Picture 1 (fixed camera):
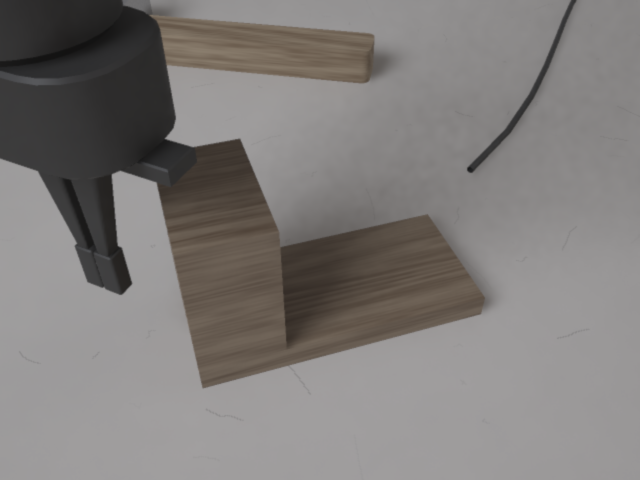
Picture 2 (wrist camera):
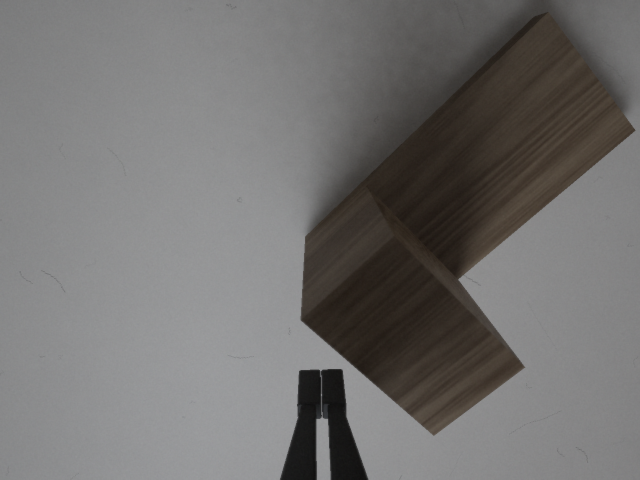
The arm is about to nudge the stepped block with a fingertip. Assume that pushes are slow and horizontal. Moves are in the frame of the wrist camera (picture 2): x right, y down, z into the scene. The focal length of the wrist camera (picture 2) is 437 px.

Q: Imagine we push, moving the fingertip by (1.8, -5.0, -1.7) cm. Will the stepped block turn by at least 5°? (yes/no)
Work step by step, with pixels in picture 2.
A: The push goes from (321, 376) to (374, 243).
In picture 2, it goes mostly up.
The center of mass is at (422, 251). Projected to the push's height, it's at (432, 266).
The push's line passes left of the center of mass.
Pushing up, left of the center of mass, turns it clockwise.
Answer: yes

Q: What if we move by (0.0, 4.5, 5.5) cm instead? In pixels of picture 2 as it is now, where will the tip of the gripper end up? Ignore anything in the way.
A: (320, 431)

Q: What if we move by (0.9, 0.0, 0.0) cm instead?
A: (344, 375)
